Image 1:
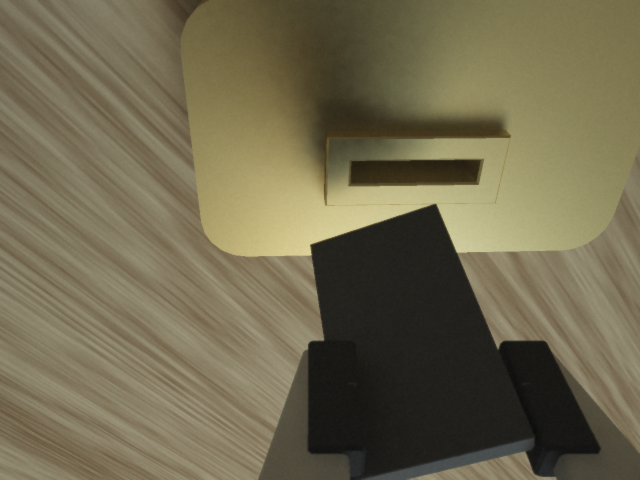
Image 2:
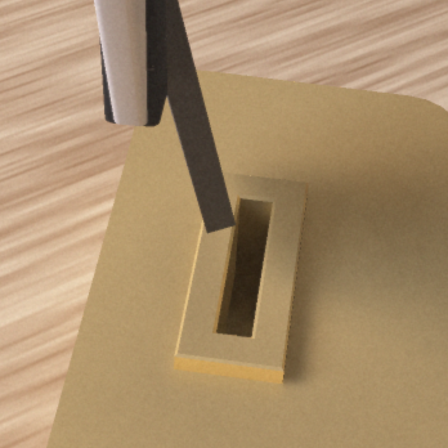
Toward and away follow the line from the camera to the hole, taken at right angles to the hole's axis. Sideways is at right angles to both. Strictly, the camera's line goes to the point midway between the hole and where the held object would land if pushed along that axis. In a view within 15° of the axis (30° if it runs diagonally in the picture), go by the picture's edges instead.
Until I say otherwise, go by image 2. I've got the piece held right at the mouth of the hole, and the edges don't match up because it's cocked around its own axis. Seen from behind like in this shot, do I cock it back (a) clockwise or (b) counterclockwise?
a
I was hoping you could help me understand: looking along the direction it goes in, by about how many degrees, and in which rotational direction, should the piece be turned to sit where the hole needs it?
21° clockwise
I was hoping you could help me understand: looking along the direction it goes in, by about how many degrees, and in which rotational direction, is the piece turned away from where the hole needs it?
21° counterclockwise
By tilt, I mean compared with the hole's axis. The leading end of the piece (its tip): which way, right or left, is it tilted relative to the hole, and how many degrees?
Right, 12°
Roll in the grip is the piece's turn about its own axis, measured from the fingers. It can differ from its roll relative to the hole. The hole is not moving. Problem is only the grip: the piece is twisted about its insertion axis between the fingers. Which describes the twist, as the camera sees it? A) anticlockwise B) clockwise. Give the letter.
A
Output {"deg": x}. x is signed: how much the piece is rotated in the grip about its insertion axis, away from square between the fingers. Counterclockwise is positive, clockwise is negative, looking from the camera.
{"deg": 19}
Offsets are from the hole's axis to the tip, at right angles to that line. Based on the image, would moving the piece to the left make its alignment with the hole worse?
Yes
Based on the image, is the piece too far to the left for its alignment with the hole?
Yes
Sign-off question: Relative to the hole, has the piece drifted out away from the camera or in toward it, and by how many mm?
Out away from the camera, 10.8 mm
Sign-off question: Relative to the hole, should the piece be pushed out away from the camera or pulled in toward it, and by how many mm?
In toward the camera, 10.8 mm
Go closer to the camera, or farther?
Closer.
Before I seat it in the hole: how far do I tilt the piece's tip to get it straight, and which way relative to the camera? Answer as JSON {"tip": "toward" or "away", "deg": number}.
{"tip": "toward", "deg": 2}
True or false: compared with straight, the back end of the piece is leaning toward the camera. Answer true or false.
true
